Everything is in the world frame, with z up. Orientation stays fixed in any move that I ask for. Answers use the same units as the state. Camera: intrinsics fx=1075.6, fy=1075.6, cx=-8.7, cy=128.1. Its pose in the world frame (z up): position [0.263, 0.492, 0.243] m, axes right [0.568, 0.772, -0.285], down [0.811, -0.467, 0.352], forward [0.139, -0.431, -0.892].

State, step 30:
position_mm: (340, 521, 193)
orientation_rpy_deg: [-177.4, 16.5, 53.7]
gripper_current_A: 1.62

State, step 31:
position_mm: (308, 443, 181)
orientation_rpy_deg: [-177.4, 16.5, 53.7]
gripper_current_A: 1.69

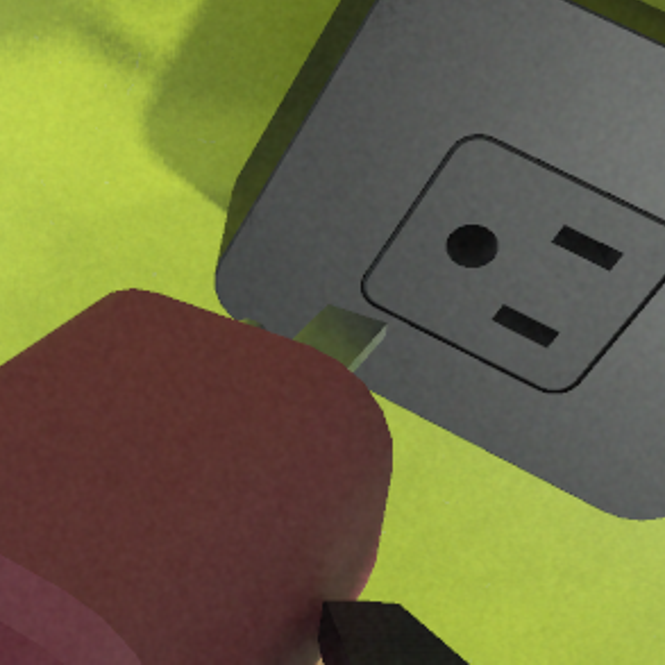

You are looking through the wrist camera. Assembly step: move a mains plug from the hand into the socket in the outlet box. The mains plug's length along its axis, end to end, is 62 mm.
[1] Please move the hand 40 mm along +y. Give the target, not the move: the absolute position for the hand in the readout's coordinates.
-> (308, 483, 181)
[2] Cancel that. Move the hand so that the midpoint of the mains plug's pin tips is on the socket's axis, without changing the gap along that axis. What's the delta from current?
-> (13, 21, 0)
